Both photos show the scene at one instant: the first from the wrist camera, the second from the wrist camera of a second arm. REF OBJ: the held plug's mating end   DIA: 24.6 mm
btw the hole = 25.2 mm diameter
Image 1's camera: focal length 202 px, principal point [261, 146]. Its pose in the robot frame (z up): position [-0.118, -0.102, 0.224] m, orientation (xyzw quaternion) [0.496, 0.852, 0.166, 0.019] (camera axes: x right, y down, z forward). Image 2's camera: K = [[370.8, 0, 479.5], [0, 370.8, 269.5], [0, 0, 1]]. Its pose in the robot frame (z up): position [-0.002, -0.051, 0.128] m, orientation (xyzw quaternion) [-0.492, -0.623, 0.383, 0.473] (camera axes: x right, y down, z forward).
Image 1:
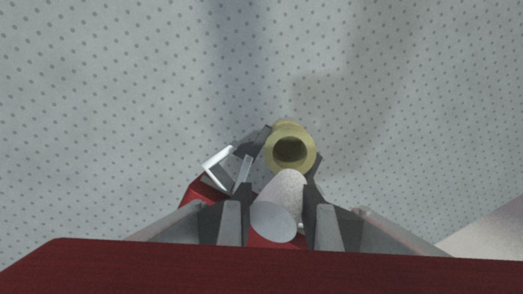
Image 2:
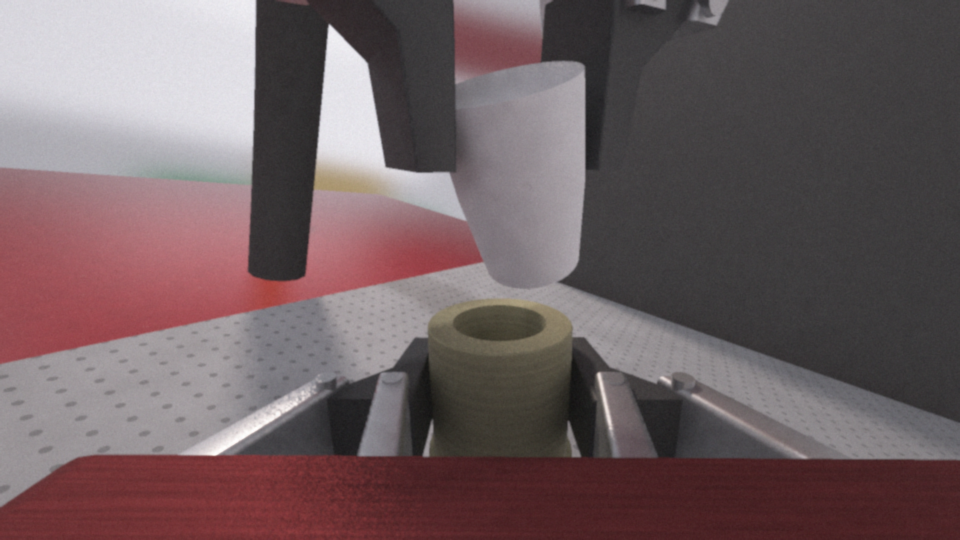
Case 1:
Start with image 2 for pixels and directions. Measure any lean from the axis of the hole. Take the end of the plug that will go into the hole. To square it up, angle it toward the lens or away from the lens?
Toward the lens

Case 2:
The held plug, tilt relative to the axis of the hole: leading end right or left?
Right

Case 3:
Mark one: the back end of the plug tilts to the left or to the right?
left

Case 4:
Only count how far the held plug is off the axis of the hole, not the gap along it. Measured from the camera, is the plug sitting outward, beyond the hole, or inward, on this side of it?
Inward

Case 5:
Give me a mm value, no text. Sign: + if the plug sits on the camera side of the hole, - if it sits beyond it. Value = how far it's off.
12.6
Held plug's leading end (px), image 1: [291, 182]
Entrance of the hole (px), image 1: [289, 153]
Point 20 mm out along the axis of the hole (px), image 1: [291, 160]
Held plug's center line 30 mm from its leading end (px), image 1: [275, 213]
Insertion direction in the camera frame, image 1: [0.07, -0.19, 0.98]
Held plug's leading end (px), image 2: [531, 259]
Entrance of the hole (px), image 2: [499, 320]
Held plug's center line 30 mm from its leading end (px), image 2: [509, 121]
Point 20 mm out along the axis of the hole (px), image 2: [499, 248]
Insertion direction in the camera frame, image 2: [0.02, 0.97, 0.25]
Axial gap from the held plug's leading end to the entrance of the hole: 0.0200 m
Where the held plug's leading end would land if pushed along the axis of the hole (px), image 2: [530, 342]
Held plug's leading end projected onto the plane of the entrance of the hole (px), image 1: [289, 172]

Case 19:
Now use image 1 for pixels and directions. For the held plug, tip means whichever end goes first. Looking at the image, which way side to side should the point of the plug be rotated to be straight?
Left

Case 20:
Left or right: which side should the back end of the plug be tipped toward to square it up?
Right
